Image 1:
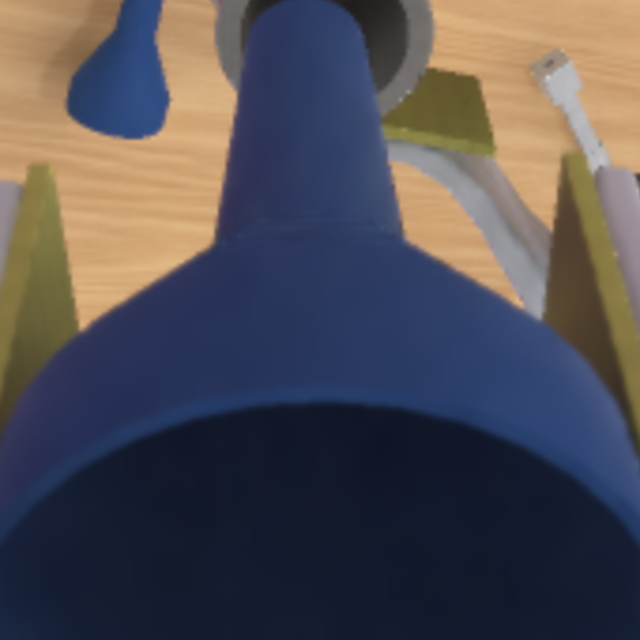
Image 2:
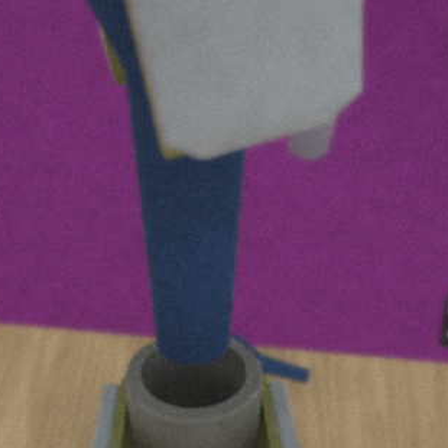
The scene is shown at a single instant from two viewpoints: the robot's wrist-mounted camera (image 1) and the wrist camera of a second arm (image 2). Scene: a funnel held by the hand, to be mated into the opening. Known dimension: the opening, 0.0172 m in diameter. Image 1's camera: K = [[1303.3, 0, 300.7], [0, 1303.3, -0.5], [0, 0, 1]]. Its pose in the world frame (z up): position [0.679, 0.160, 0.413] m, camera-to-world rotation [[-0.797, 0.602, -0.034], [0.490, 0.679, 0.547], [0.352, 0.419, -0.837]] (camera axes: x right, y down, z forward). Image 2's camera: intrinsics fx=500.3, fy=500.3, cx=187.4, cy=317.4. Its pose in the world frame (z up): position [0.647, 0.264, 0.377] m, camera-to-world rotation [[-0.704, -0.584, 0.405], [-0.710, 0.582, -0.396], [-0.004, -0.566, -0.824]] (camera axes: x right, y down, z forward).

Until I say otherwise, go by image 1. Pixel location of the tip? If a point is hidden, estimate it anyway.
(305, 51)
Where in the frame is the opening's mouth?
(324, 36)
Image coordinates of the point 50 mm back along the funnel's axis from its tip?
(312, 389)
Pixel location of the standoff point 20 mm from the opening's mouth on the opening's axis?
(329, 131)
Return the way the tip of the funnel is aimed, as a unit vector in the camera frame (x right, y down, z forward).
[-0.01, -0.39, 0.92]
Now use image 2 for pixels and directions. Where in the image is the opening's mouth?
(193, 370)
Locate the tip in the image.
(193, 341)
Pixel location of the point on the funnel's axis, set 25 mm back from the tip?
(190, 192)
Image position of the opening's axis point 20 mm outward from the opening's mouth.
(191, 261)
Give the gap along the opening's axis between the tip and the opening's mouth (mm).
4.3 mm
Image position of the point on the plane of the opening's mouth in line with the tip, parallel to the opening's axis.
(193, 362)
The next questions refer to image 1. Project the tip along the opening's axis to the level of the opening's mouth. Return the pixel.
(305, 33)
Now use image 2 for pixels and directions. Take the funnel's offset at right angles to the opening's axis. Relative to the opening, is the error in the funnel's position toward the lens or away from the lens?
Away from the lens
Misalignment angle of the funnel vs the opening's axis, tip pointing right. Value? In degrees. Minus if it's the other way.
0
